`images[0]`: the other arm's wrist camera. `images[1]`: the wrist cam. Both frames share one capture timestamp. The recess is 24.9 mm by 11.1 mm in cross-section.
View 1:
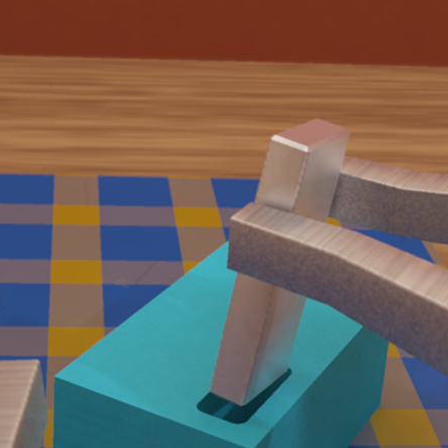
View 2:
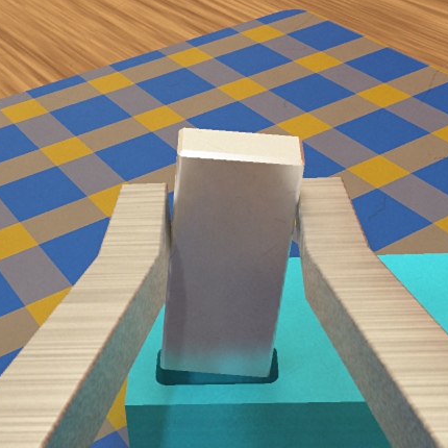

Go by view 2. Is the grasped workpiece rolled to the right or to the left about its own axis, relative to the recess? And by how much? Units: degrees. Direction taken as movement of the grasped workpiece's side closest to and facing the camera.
0°
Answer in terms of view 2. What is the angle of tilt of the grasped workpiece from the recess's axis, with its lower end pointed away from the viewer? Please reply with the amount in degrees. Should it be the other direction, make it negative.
6
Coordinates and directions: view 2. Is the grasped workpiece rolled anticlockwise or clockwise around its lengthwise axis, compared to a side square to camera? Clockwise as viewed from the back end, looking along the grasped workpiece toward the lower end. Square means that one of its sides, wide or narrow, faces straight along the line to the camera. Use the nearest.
Anticlockwise
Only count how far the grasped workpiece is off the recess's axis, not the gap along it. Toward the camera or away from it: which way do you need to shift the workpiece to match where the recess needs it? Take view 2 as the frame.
Away
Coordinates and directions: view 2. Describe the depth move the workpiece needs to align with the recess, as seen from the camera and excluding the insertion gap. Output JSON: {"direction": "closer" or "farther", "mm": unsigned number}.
{"direction": "farther", "mm": 0.6}
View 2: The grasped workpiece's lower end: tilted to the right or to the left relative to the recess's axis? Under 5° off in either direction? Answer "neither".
Left
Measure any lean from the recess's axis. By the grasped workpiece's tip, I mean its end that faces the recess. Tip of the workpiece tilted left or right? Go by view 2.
Left
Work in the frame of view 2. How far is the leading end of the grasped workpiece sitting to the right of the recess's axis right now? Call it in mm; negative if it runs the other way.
-0.4
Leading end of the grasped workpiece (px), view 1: [248, 382]
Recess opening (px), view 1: [245, 388]
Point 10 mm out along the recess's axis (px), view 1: [249, 345]
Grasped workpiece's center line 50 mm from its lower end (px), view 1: [307, 152]
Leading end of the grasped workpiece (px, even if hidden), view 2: [214, 359]
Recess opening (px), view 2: [216, 364]
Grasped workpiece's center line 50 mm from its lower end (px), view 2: [238, 162]
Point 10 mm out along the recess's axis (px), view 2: [214, 325]
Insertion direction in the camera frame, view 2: [0.07, 0.91, 0.41]
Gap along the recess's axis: 1.8 mm
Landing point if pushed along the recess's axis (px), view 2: [214, 366]
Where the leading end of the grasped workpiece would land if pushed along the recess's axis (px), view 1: [247, 390]
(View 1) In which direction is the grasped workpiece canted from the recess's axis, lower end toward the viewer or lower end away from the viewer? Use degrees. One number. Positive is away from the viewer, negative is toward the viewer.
-5
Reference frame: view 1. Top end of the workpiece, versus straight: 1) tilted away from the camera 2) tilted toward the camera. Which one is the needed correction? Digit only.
2
